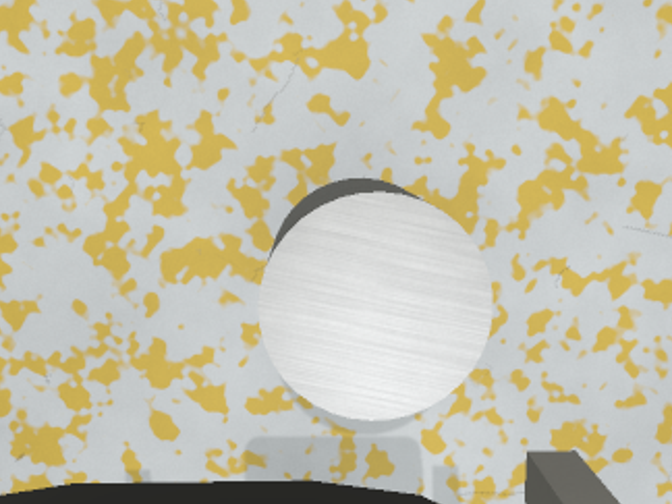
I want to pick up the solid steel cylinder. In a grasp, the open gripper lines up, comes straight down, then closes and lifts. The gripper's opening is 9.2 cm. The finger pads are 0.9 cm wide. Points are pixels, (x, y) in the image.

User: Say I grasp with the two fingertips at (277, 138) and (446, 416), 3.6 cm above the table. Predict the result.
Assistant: It's held firmly, and lifts cleanly.
